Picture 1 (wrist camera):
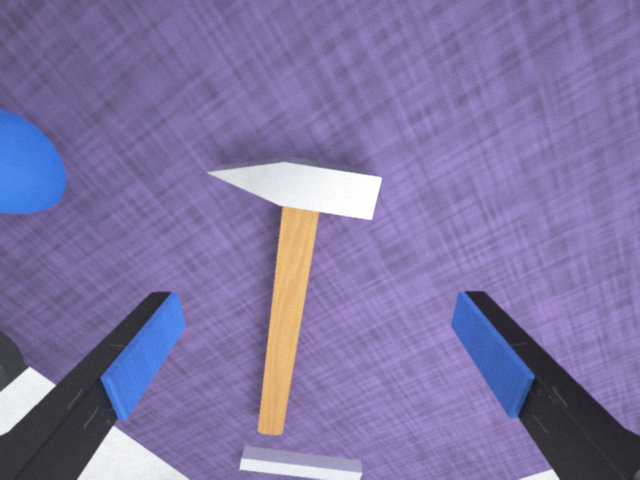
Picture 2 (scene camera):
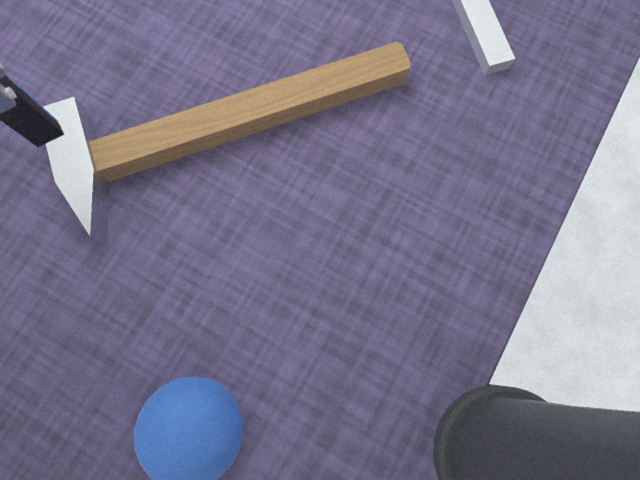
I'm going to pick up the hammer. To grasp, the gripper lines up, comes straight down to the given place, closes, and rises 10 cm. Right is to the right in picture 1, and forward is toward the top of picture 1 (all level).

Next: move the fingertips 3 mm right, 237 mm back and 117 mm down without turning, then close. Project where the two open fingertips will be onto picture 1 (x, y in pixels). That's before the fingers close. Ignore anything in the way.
[277, 420] and [366, 420]

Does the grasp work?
No
